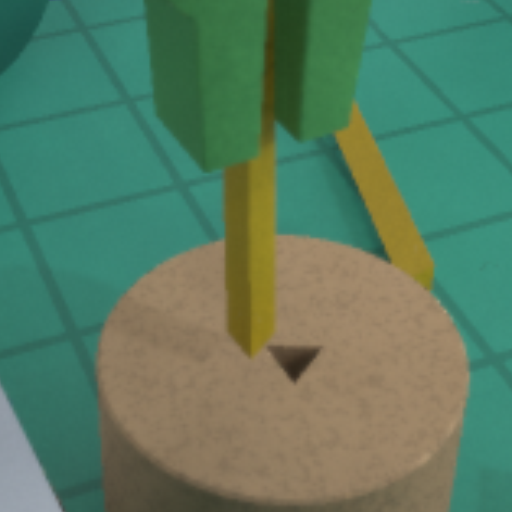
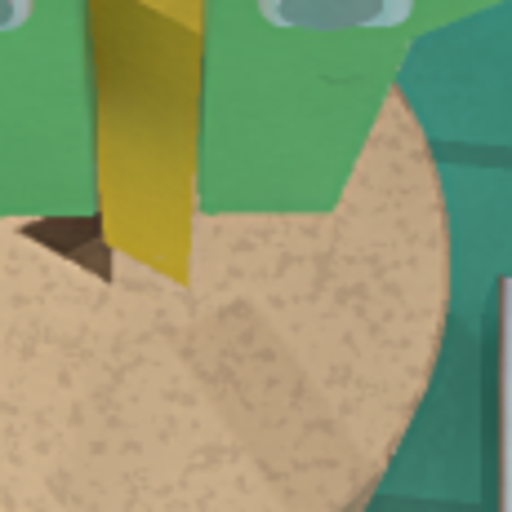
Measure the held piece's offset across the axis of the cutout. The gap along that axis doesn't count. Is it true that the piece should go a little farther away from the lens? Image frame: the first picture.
Yes
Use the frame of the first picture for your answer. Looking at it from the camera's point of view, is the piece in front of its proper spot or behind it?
front
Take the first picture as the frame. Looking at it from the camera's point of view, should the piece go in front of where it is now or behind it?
behind
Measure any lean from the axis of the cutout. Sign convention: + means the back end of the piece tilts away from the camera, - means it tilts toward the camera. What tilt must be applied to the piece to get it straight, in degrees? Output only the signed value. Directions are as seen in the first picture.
-4
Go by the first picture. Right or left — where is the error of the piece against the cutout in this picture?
Left
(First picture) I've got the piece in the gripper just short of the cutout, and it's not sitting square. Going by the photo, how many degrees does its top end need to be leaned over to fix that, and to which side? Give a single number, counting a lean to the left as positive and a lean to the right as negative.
-2°
